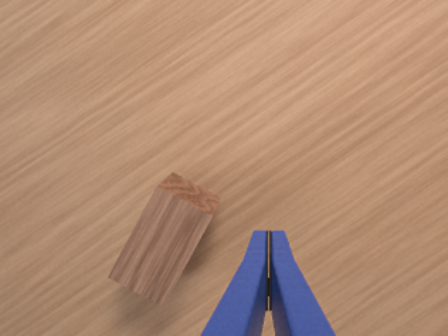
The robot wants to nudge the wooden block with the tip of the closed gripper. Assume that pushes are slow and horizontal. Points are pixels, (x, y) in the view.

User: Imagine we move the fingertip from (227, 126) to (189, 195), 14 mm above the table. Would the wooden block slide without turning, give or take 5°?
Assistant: Yes
